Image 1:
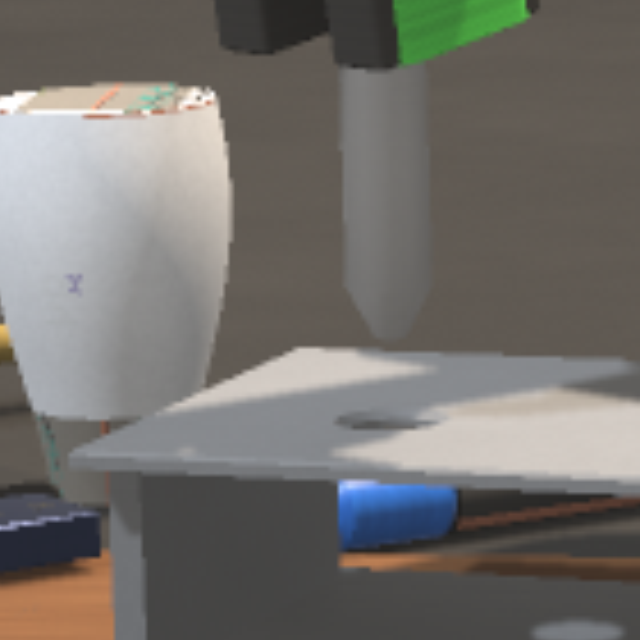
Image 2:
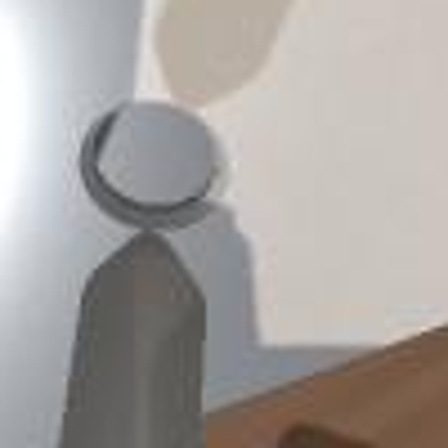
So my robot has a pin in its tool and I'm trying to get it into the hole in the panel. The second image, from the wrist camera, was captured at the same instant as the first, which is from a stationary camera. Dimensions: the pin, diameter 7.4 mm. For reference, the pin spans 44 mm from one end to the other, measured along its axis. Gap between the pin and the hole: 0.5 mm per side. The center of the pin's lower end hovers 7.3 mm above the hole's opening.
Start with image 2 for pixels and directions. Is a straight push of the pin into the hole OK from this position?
Yes. It's lined up and straight, so push it straight in.
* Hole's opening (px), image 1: (392, 419)
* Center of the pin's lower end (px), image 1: (391, 337)
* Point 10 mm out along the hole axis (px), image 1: (388, 305)
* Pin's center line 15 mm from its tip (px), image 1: (385, 164)
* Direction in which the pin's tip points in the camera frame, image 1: [0.04, 0.98, 0.17]
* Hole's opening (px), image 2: (153, 166)
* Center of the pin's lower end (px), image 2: (149, 250)
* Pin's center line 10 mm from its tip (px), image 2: (135, 387)
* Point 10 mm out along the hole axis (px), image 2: (141, 284)
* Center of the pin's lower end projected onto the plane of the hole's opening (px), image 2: (157, 167)
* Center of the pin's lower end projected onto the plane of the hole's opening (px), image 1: (393, 419)
